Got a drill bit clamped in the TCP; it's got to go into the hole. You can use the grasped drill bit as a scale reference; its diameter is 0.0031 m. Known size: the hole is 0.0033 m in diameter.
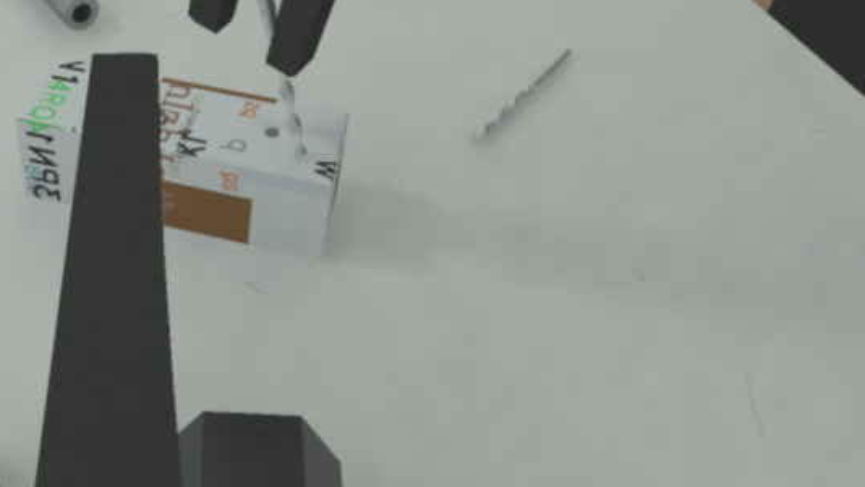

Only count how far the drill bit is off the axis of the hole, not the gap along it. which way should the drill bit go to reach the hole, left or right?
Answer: left
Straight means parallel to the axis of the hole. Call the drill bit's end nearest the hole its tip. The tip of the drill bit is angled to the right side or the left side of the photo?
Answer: It is angled to the right side.
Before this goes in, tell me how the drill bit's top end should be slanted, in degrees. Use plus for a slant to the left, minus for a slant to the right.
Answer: -16.0°
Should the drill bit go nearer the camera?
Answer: No
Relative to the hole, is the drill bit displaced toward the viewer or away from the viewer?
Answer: Toward the viewer
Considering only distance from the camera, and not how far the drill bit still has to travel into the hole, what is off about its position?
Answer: It is too close to the camera
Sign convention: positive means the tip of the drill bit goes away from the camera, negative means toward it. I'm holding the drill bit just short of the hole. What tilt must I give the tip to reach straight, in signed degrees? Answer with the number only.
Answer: 8.5
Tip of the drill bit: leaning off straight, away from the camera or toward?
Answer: Toward
